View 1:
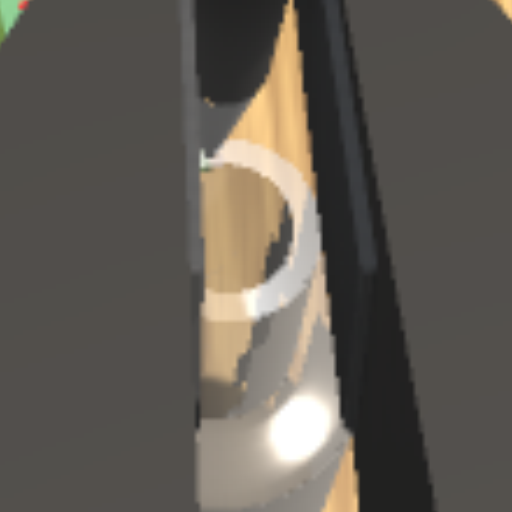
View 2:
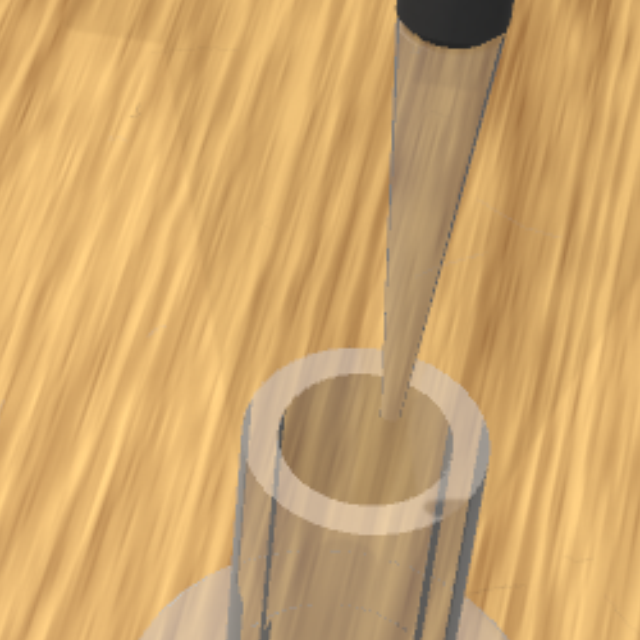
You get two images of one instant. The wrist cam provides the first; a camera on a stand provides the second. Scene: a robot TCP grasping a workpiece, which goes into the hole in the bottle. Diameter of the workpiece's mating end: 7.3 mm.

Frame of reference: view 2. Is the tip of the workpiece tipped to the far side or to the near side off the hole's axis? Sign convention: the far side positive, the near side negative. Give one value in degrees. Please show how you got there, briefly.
If it were straight, the workpiece would be seen about 41° from end-on
It's seen about 52° from end-on
Its tail end leans 52 - 41 = 11° to the far side, so its tip points to the near side
Answer: -11

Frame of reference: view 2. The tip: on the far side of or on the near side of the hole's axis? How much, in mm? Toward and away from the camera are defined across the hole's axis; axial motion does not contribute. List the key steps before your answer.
View 2: tip at [390, 415], hole at [365, 438]
View 1: tip at [209, 150], hole at [226, 227]
Let g be the gap along the axis, d the offset away from view 2's camera, and s the offset to the right in view 2
s ≈ 1.6 mm
In view 2 it looks 2.0 mm out along the axis: 0.65 g + 0.76 d = 2.0
In view 1 it looks 7.0 mm out along the axis: 0.36 g - 0.91 d - 0.19 s = 7.0
Solving: g = 8.5 mm, d = -4.7 mm
Answer: 4.7 mm to the near side
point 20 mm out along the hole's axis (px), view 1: [236, 146]
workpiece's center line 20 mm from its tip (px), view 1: [217, 101]
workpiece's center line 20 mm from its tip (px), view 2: [425, 190]
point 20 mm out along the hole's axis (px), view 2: [388, 259]
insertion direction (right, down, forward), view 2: [0.03, 0.65, 0.76]
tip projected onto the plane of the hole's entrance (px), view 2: [380, 487]
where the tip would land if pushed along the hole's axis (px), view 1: [206, 184]
